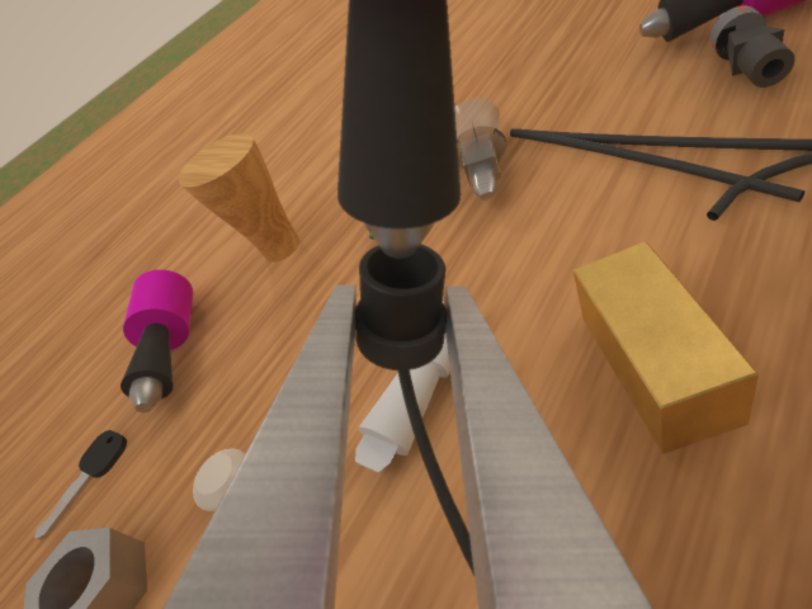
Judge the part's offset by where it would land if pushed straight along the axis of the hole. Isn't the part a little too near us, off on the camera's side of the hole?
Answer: Yes

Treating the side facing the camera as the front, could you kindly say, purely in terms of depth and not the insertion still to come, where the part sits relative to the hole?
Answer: In front of it

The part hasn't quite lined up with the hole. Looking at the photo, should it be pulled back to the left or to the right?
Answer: It should be pulled back to the right.

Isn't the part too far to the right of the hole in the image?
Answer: No
